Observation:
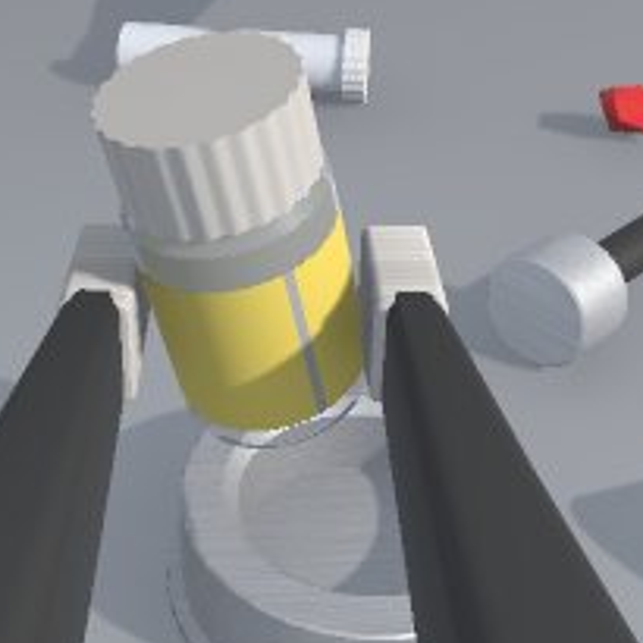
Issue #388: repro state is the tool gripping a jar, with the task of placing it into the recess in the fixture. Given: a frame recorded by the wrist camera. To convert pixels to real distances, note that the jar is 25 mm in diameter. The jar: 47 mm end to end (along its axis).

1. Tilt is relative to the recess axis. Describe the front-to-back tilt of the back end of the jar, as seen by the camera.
Leaning toward the camera
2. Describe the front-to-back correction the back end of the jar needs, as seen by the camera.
Leaning away from the camera
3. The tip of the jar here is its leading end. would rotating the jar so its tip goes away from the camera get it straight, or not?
no
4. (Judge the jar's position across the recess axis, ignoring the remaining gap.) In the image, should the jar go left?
No
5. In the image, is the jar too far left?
Yes
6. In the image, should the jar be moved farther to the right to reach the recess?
Yes
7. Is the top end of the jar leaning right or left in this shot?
Left.
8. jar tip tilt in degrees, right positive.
12
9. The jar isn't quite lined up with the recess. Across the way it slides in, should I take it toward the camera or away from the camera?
toward
